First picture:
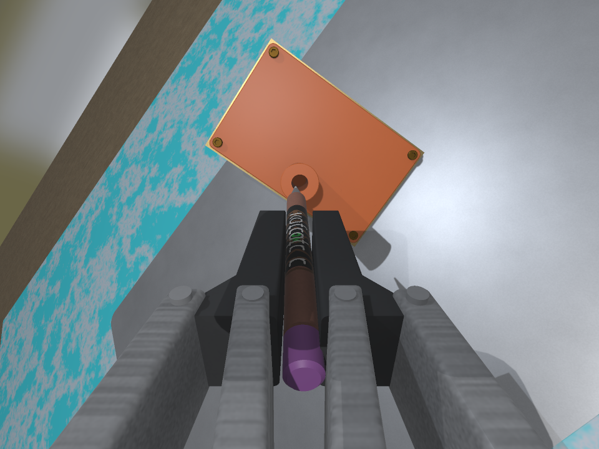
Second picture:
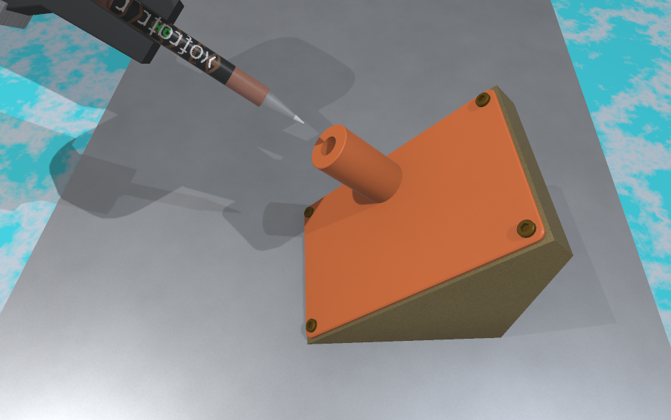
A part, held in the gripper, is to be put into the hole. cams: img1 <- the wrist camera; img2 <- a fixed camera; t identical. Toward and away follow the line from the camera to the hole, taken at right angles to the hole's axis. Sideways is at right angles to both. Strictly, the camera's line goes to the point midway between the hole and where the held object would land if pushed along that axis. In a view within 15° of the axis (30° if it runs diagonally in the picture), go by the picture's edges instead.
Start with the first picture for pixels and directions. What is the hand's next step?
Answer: Tilt the part's tail end 15° up in the image, pivoting on its leading end. Shift the part 2.4 mm right and 1.1 mm up in the image. Then guide it straight in.
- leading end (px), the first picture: [295, 186]
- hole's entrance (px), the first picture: [299, 182]
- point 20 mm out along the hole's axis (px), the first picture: [300, 185]
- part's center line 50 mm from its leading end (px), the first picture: [297, 228]
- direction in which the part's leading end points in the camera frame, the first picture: [-0.02, -0.43, 0.90]
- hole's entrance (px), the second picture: [328, 146]
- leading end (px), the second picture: [303, 123]
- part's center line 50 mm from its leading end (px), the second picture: [200, 56]
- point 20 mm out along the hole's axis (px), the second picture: [295, 124]
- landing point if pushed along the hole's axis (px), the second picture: [330, 140]
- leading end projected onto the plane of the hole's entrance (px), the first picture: [295, 184]
